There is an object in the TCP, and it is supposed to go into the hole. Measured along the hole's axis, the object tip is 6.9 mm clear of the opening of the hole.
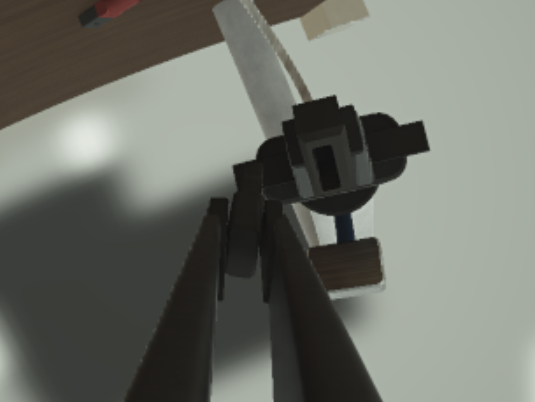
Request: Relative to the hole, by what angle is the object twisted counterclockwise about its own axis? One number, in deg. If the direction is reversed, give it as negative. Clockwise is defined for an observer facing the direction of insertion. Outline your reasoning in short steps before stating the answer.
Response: Across its leading end, its midline runs from [243, 181] to [262, 183]
Matched to the hole, that would run from [243, 184] to [261, 181]
So it's rolled about 21° clockwise
Answer: -21
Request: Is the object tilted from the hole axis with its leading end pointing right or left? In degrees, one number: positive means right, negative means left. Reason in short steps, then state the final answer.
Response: Leading end at [252, 182]
30 mm back along its center line: [241, 252]
If it were straight, that would be at [252, 253]
The difference has a component of 10.8 px left
At about 3.43 px/mm, that's 10.8 / 3.43 = 3.1 mm
Its back end leans asin(3.1 / 30) = 6° that way, so its leading end points right
Answer: 6
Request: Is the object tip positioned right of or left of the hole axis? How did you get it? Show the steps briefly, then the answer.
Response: Leading end at [252, 182], hole at [327, 169]
Gap along the axis ≈ 6.9 mm
Pushed straight in, it lands at [252, 169]
Its miss has a component of 74.4 px left
Scale that way ≈ 2.86 px/mm
Offset = 74.4 / 2.86 = 26.0 mm
Answer: Left
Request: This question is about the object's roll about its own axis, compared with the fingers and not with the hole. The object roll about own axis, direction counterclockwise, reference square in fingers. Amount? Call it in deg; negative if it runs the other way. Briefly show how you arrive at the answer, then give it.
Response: Across its leading end, its midline runs from [243, 181] to [262, 183]
Square in the fingers, that would run from [243, 181] to [262, 183]
So it's rolled about 0°
Answer: 0
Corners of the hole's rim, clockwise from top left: [311, 148], [331, 144], [341, 187], [322, 191]
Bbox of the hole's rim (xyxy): [311, 144, 341, 191]
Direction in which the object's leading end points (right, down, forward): [0.17, -0.68, 0.71]
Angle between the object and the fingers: 21°
